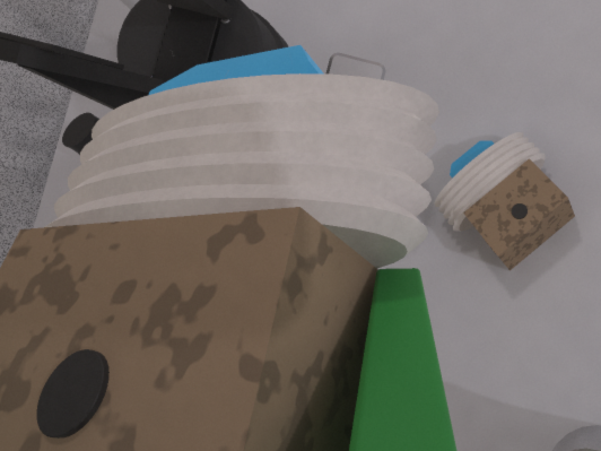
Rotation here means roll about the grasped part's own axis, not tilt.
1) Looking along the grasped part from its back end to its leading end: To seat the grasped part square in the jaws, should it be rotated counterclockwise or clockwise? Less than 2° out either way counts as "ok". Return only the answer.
clockwise
